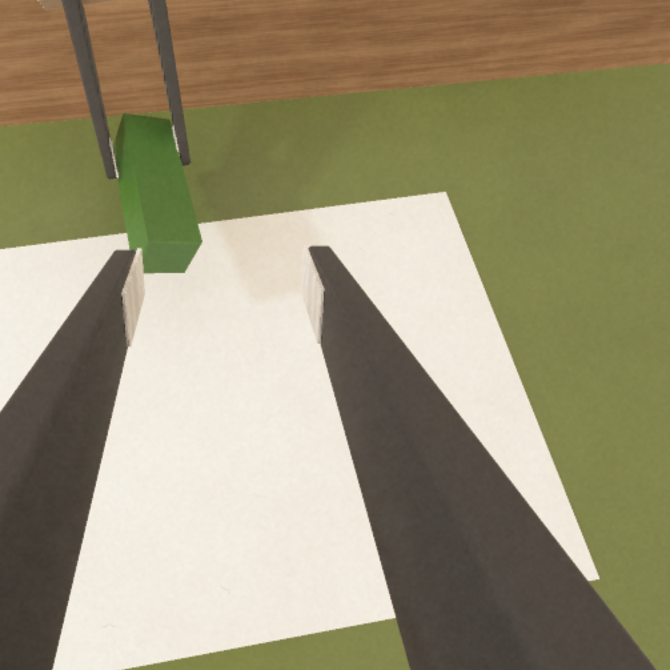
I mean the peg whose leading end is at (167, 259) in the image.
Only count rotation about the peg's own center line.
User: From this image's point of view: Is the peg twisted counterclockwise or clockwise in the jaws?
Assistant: Clockwise
